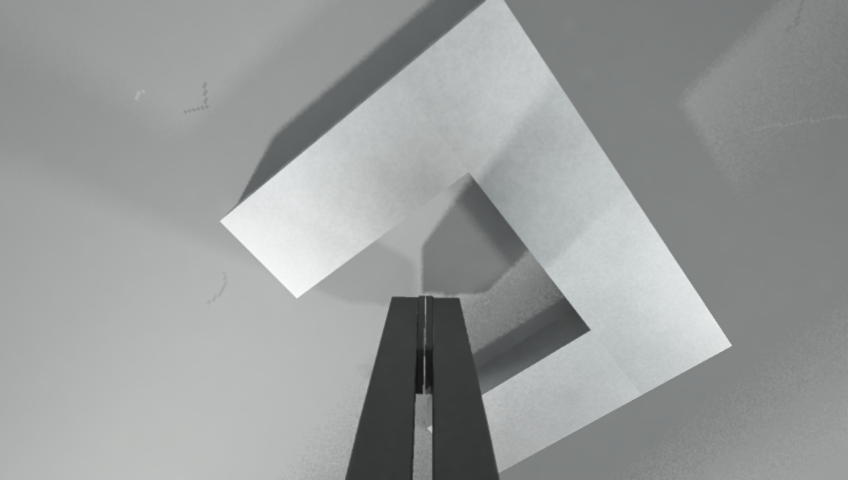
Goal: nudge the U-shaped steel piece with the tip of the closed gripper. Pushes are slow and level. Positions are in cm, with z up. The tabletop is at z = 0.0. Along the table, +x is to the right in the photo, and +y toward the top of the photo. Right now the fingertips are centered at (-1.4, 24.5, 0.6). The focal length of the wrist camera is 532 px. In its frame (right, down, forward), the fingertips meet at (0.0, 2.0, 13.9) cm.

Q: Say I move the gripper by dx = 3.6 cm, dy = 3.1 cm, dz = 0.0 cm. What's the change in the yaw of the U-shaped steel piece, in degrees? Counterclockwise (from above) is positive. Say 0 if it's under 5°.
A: 0

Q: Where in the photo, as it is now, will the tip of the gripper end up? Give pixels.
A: (577, 205)

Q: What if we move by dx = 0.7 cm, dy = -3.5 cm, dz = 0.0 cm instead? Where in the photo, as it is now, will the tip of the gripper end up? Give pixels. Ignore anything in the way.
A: (448, 421)

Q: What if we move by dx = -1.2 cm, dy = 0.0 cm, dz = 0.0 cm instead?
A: (377, 315)
